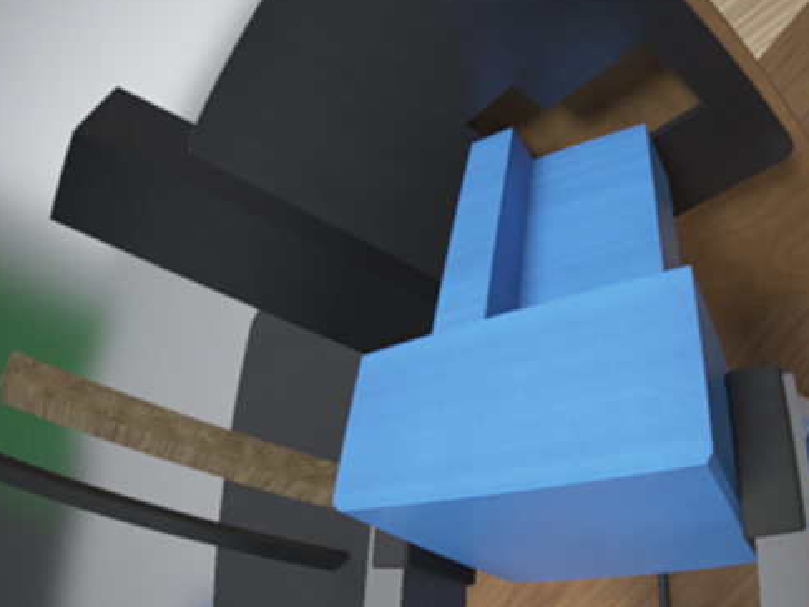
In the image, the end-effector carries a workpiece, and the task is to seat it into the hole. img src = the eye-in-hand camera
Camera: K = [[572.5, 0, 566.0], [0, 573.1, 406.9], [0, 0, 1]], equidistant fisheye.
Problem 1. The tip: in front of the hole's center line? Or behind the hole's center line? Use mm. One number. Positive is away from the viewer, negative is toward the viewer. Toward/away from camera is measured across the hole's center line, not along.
+14.1
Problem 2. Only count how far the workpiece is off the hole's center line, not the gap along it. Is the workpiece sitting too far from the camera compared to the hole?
Yes
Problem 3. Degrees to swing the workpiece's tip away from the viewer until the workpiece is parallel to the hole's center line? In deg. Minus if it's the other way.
-3.1
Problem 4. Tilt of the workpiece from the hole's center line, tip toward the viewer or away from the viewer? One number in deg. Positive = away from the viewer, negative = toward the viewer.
+3.1
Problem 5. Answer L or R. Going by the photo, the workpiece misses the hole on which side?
L
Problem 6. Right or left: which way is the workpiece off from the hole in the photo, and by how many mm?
Left, 5.6 mm
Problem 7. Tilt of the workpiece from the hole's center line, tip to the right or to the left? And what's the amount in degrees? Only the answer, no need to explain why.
right, 1.5°
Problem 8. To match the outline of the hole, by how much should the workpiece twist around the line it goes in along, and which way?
Anticlockwise, 18.7°.
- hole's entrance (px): (600, 125)
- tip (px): (581, 175)
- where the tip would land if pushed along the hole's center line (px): (580, 167)
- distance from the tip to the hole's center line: 15.1 mm
